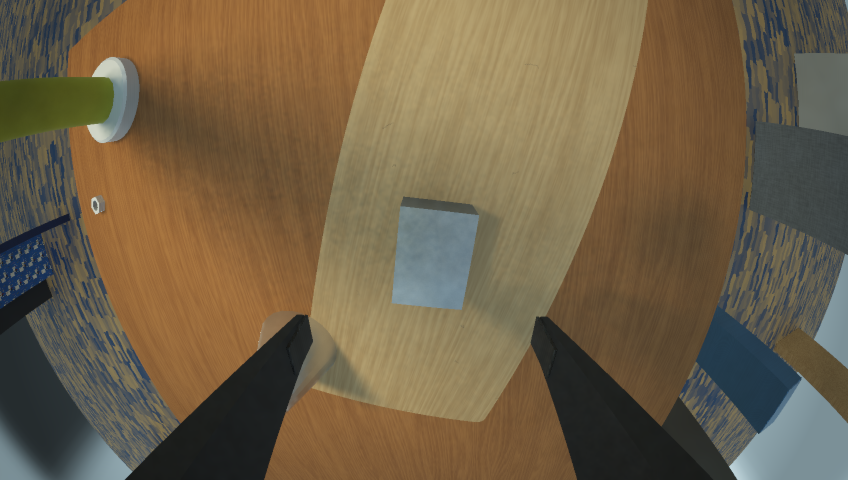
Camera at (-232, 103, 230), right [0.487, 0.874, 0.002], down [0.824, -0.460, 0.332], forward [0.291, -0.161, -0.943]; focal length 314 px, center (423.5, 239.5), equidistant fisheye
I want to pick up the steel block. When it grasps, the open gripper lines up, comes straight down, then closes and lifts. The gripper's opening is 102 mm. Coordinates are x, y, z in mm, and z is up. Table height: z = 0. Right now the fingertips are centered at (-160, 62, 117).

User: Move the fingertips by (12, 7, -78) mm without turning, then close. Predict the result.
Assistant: The fingers miss it, and close on air.
